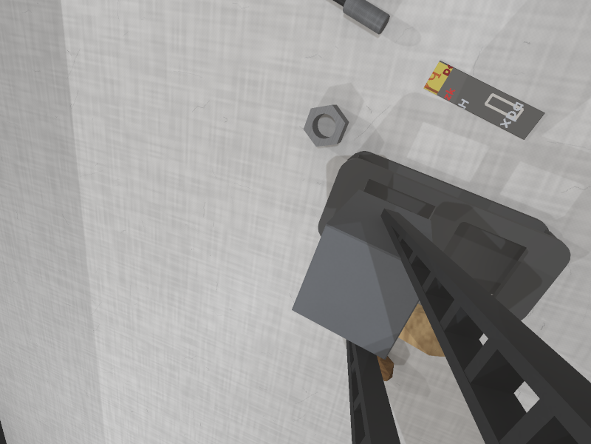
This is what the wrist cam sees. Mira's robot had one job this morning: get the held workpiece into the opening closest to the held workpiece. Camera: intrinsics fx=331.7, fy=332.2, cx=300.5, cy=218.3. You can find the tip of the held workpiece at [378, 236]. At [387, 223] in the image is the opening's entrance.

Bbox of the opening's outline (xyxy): [343, 178, 436, 265]
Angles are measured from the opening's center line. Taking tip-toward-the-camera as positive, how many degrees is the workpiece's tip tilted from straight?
-3 degrees
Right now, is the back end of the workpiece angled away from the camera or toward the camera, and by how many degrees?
Toward the camera, 3 degrees
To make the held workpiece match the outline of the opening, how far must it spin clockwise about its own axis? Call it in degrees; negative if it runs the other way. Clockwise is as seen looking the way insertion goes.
0
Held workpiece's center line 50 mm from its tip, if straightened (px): [364, 281]
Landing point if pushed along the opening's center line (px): [383, 219]
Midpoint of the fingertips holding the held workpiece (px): [369, 256]
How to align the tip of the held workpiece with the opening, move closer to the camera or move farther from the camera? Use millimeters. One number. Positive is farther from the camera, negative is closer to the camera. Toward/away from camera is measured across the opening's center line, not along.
1.4
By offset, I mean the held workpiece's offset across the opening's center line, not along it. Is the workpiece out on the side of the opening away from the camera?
No
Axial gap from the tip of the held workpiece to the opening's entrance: 28.5 mm
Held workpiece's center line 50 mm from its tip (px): [363, 274]
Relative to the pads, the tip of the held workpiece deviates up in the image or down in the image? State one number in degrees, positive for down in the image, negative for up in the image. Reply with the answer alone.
3
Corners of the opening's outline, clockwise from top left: [368, 178], [436, 206], [404, 265], [343, 237]
